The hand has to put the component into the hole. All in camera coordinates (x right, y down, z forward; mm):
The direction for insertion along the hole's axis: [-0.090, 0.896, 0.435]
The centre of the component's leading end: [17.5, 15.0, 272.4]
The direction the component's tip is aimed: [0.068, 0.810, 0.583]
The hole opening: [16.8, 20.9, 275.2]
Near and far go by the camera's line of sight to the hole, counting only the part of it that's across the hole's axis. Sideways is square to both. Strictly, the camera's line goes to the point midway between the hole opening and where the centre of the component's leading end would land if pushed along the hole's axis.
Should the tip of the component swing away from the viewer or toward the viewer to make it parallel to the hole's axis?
toward

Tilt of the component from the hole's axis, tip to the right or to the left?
right

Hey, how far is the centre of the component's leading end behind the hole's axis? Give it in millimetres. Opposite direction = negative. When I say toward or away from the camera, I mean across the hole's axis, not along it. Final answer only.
0
